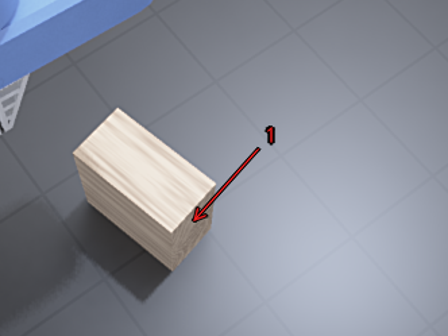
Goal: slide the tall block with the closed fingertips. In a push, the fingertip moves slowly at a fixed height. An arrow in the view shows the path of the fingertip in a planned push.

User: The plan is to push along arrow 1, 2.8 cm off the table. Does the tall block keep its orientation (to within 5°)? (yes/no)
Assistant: no
